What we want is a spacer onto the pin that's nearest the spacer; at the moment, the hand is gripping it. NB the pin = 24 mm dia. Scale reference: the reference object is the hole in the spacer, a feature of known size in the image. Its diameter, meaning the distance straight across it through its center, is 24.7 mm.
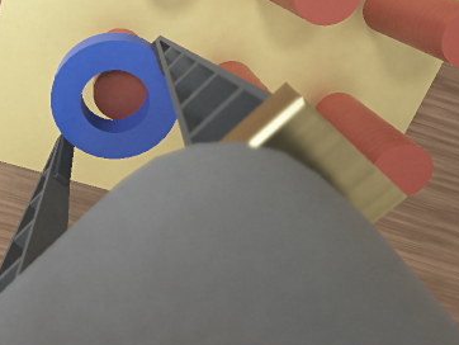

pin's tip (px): [124, 93]
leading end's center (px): [114, 90]
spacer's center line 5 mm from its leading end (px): [114, 96]
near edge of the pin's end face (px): [121, 63]
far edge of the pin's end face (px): [126, 121]
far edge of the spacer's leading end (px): [118, 144]
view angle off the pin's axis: 25 degrees
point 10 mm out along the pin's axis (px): [125, 104]
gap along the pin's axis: 0.5 mm
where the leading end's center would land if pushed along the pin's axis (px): [114, 89]

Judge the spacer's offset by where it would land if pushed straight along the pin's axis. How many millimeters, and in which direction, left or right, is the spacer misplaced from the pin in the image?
3.7 mm, left

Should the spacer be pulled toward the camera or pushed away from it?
pushed

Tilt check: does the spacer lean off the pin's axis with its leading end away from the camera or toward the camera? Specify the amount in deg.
1 degree toward
